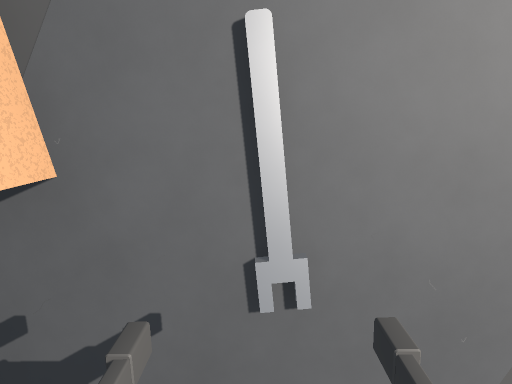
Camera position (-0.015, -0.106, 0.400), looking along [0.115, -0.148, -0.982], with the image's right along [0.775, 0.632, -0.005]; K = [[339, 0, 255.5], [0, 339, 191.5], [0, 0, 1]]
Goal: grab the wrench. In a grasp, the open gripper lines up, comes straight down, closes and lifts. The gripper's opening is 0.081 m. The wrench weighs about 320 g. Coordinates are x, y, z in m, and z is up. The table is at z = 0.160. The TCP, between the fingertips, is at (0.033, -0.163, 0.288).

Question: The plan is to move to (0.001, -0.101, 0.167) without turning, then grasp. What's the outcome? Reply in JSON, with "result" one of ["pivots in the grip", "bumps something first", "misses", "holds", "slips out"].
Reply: {"result": "holds"}

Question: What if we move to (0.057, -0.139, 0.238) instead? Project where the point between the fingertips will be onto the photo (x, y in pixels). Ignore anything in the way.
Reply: (327, 268)

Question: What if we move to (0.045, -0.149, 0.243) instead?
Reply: (297, 274)

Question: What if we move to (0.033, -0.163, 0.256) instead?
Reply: (261, 293)
